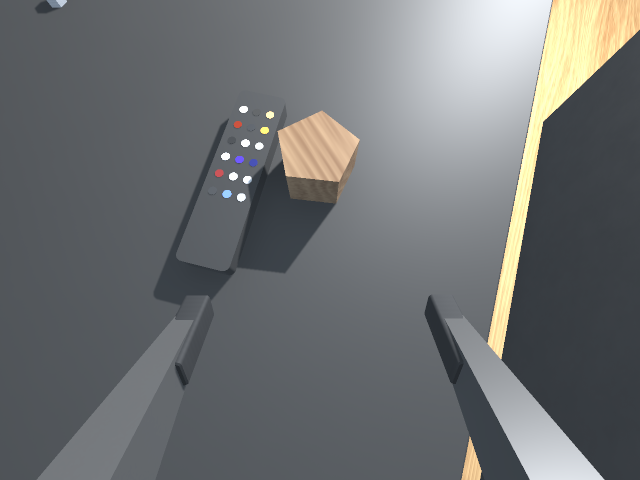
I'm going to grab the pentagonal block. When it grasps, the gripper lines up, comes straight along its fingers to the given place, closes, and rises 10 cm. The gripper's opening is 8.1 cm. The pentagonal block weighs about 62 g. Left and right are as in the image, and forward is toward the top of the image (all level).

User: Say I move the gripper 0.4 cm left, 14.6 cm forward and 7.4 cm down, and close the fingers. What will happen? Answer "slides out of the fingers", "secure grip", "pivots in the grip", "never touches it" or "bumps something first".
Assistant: never touches it
